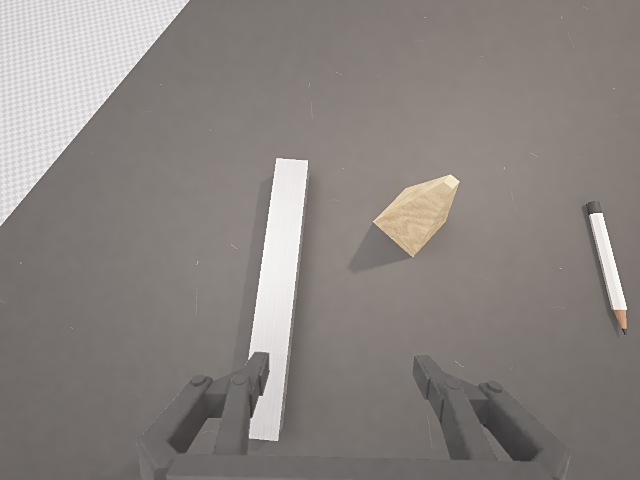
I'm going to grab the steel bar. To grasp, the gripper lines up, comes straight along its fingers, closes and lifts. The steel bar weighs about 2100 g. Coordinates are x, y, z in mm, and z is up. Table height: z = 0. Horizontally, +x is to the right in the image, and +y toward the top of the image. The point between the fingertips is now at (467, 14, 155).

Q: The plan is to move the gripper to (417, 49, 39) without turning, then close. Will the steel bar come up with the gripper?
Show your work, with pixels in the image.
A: Open fingertips: (238, 294) and (310, 295)
Their height above the table: 39 mm
Way in: clear.
Between the pads: nothing. They close 7 mm short of it.
Answer: No

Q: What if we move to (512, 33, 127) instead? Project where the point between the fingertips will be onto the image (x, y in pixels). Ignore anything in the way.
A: (416, 316)

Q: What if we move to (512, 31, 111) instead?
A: (407, 318)

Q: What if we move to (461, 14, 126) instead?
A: (326, 352)

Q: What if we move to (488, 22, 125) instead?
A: (373, 337)

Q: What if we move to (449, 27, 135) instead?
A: (303, 328)

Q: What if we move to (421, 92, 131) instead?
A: (259, 215)

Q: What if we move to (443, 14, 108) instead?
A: (296, 347)
